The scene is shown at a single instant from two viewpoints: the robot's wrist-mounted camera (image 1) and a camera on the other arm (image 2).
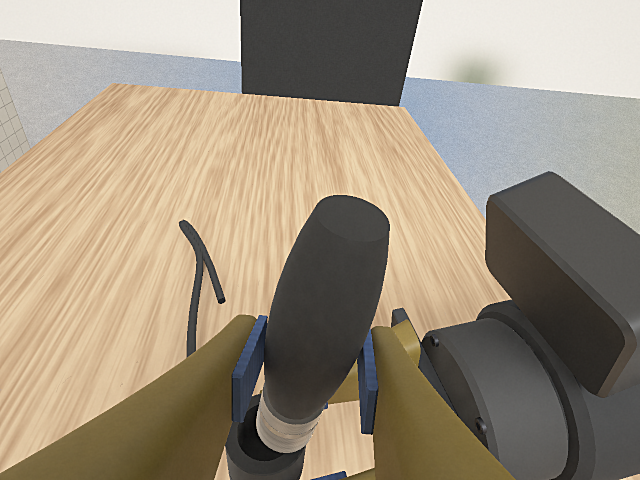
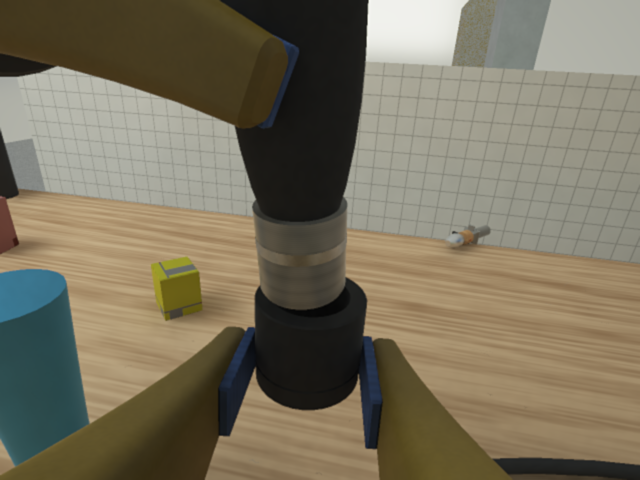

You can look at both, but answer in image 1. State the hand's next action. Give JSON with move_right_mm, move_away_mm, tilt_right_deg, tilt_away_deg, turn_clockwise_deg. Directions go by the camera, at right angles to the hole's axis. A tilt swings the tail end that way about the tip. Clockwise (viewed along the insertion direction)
{"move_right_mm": -6.1, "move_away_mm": 0.8, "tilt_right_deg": -7, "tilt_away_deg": 2, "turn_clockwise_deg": 0}
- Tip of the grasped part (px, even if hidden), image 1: (285, 422)
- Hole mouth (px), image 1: (266, 430)
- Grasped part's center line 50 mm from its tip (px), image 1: (315, 330)
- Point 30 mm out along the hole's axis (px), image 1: (266, 380)
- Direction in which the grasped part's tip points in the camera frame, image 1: [-0.21, 0.76, 0.62]
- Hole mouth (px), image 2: (311, 294)
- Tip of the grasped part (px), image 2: (303, 283)
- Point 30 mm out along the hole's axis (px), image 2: (317, 176)
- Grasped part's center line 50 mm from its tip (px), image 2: (293, 37)
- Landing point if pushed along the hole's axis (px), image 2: (302, 307)
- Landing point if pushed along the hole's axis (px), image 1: (284, 432)

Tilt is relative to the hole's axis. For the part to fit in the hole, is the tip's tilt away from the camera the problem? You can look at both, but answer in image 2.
Yes

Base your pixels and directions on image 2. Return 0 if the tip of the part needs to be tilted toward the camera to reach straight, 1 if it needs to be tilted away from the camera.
0
